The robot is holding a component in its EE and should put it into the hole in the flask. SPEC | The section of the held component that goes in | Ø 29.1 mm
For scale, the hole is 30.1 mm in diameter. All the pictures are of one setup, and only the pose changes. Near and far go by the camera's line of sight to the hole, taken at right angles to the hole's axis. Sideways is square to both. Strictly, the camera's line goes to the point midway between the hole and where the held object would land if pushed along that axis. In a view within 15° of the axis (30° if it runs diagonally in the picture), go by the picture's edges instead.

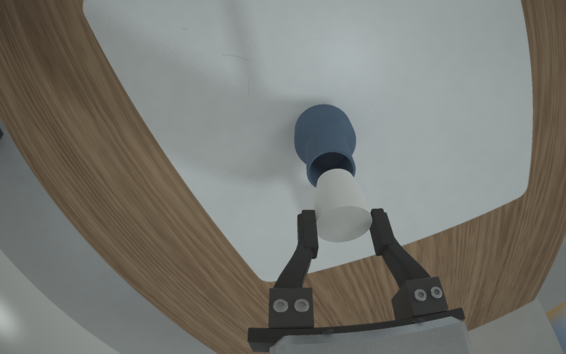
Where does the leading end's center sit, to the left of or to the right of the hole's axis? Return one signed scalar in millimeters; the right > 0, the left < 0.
+1.2
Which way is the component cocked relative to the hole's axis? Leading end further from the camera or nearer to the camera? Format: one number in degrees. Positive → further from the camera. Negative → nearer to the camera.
-10
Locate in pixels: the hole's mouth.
x=331, y=171
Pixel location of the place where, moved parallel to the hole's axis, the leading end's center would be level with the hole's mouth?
x=331, y=165
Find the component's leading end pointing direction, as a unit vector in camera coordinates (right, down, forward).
[0.00, -0.67, 0.75]

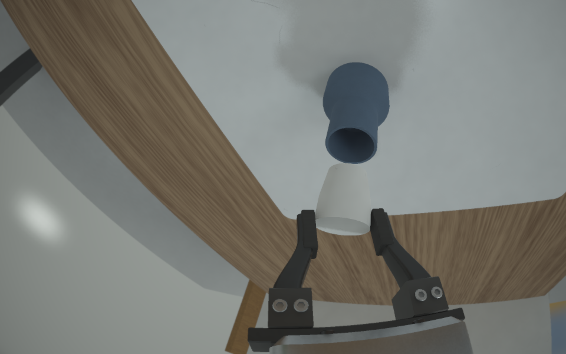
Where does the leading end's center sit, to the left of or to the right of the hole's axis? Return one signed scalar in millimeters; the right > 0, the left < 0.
+0.2
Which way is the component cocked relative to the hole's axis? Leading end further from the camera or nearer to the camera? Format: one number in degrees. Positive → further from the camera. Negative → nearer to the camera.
-13
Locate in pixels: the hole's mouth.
x=351, y=146
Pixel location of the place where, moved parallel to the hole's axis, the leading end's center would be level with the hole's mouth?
x=351, y=146
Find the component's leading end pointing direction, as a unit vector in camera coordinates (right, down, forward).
[0.19, -0.88, 0.43]

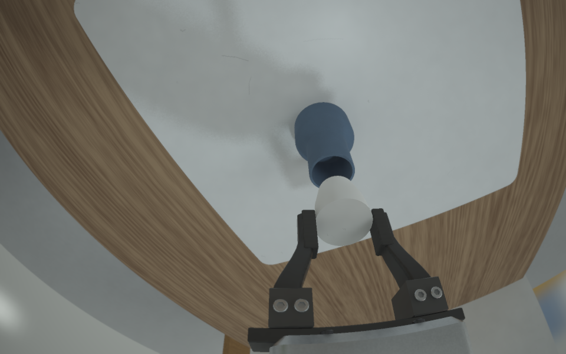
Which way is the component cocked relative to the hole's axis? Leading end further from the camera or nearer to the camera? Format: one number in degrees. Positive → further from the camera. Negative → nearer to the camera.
+12
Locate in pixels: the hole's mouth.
x=332, y=173
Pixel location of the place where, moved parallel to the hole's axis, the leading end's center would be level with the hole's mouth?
x=330, y=163
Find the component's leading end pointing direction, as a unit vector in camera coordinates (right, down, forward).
[0.04, -0.45, 0.89]

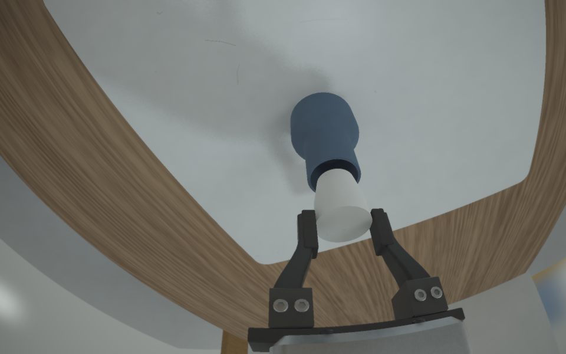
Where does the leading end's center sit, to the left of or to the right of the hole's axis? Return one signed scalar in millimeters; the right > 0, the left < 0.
0.0
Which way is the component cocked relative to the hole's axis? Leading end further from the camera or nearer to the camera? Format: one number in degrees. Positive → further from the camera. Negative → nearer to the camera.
0
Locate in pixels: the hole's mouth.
x=334, y=178
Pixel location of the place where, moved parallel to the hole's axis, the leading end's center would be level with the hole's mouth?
x=334, y=178
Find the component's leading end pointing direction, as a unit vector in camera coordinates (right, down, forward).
[0.00, -0.67, 0.75]

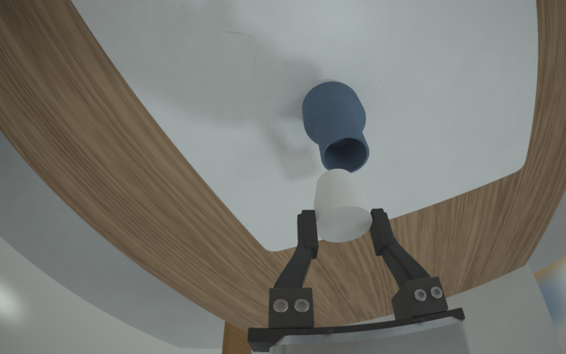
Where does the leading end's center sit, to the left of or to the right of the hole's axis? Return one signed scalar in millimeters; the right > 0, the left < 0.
-10.5
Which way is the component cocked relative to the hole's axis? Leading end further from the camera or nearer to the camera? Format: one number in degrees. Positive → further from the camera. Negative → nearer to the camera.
0
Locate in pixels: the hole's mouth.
x=345, y=156
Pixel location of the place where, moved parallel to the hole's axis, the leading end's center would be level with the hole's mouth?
x=330, y=157
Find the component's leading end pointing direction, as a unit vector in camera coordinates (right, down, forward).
[0.00, -0.67, 0.75]

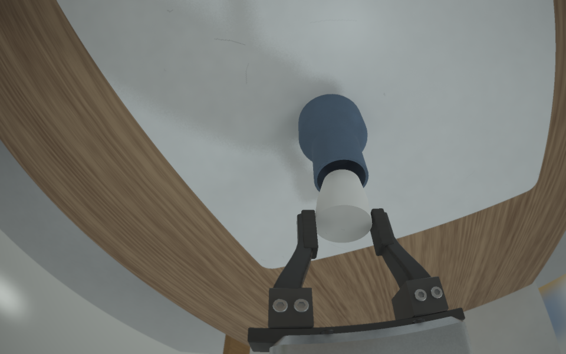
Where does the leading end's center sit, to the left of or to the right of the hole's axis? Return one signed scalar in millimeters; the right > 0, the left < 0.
-0.5
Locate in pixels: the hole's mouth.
x=341, y=179
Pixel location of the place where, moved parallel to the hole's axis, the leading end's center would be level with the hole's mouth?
x=341, y=182
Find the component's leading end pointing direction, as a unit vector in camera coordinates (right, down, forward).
[0.13, -0.64, 0.76]

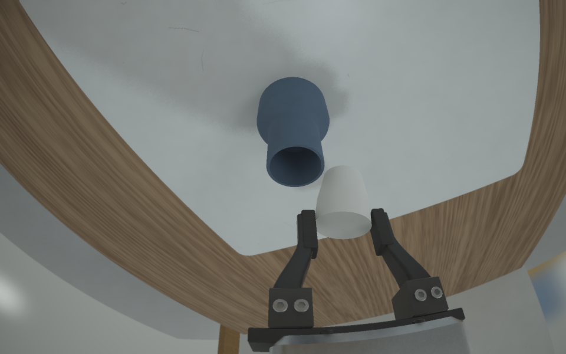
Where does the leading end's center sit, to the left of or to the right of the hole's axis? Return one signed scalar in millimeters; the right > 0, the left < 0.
+26.7
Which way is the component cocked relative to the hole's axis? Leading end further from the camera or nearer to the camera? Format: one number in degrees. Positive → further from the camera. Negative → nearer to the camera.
-7
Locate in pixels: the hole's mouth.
x=295, y=167
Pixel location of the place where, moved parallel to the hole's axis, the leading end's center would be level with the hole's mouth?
x=342, y=175
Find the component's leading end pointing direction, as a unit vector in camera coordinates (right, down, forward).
[0.13, -0.78, 0.61]

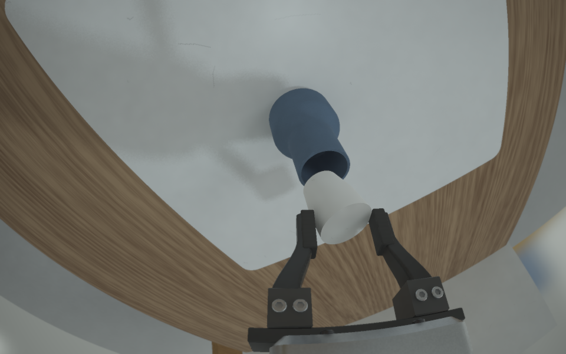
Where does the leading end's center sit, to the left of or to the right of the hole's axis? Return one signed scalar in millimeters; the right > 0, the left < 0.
-6.0
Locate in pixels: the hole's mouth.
x=324, y=170
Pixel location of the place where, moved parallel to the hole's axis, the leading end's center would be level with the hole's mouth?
x=316, y=176
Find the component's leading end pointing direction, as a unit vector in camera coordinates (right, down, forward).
[-0.34, -0.60, 0.73]
